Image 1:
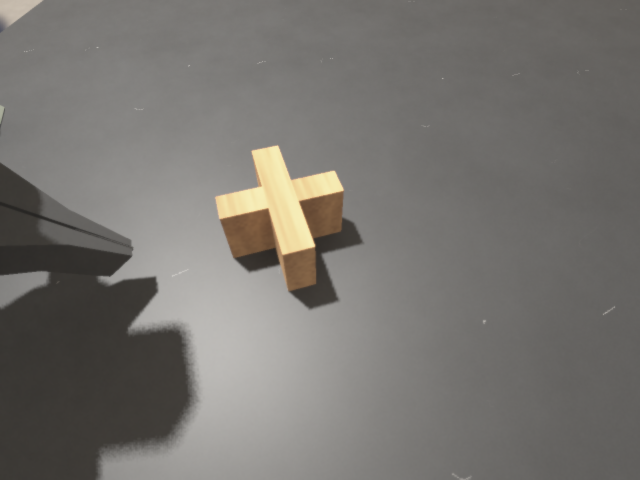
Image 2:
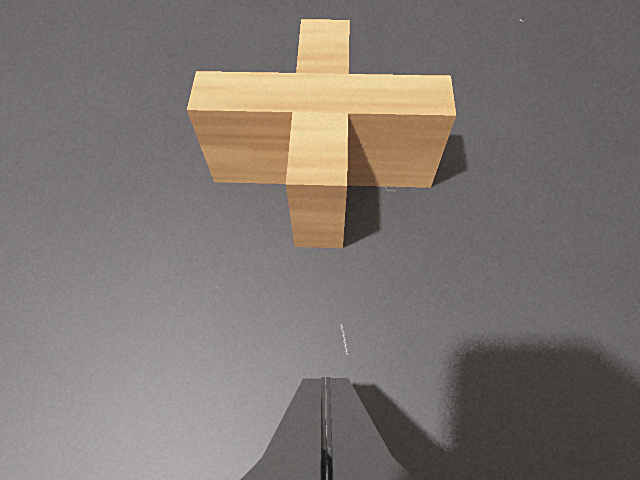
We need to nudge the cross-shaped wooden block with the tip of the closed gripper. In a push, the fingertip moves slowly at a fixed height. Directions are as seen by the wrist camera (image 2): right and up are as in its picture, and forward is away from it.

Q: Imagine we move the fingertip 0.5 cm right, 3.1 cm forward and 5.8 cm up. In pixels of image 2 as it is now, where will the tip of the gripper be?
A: (343, 168)

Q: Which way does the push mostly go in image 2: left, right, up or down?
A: up

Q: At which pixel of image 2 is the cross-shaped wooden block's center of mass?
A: (321, 133)

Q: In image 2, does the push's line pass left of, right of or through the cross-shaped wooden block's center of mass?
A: Right of it

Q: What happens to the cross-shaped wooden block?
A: It slides, and turns counterclockwise by about 10° (seen from above).
